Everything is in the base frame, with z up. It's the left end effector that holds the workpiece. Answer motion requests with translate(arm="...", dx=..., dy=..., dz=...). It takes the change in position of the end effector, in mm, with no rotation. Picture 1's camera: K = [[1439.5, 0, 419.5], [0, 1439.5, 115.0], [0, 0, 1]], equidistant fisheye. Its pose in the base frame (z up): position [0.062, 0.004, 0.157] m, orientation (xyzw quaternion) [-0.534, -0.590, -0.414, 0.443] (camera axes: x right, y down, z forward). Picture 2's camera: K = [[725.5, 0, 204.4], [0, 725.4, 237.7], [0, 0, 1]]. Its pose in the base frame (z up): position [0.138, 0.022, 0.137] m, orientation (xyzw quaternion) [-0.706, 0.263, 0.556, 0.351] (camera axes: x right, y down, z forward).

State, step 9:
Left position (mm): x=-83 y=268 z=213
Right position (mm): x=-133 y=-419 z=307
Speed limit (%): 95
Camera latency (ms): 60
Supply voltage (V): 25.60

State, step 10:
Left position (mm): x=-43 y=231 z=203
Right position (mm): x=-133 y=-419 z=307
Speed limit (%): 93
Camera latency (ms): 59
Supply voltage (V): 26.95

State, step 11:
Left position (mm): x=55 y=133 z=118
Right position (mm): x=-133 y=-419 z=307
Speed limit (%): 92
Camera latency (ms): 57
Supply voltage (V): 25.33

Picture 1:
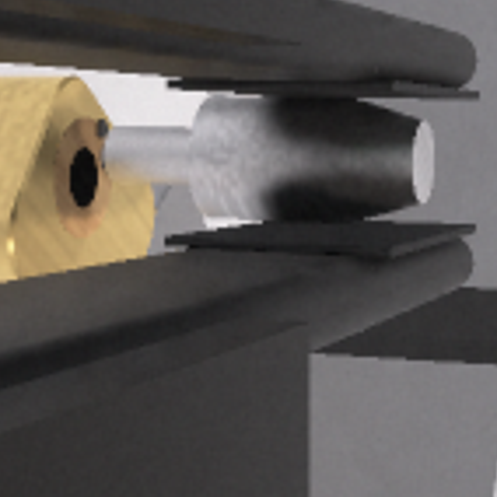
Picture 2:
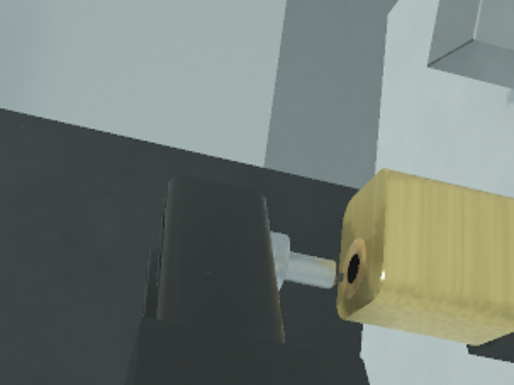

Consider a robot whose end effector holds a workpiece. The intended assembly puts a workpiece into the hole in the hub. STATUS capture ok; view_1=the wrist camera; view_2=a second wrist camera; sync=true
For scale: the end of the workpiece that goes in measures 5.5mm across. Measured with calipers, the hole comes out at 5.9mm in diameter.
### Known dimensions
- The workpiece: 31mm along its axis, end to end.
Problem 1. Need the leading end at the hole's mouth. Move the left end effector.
translate(arm="left", dx=2, dy=0, dz=-3)
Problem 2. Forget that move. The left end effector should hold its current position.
translate(arm="left", dx=0, dy=0, dz=0)
